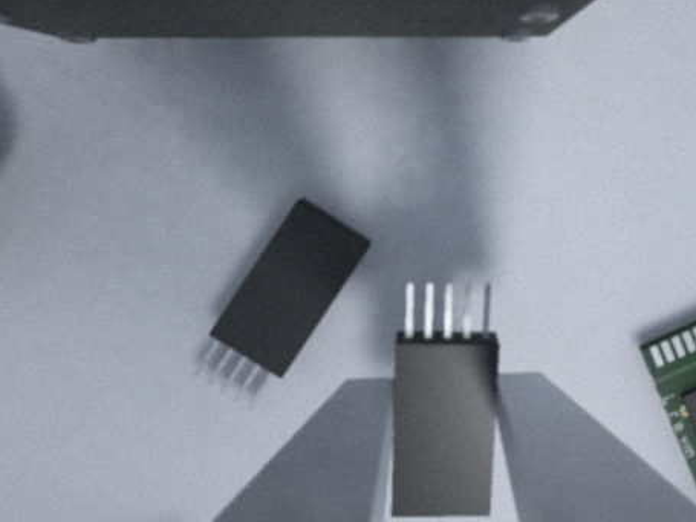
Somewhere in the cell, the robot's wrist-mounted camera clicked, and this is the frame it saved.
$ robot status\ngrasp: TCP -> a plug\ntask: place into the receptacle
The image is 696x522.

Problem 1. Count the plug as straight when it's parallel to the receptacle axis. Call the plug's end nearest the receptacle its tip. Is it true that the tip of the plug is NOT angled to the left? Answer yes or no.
yes

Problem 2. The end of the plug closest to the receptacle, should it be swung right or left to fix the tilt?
It should be swung left.

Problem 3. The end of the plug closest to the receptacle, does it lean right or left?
It leans right.

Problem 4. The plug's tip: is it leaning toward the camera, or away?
toward
